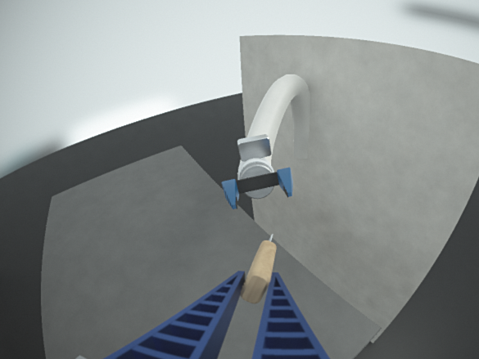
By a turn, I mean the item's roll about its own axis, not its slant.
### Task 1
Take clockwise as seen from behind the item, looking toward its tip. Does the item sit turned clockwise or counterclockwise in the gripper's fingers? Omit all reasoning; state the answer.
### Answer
clockwise
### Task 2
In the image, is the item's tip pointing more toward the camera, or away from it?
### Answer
away
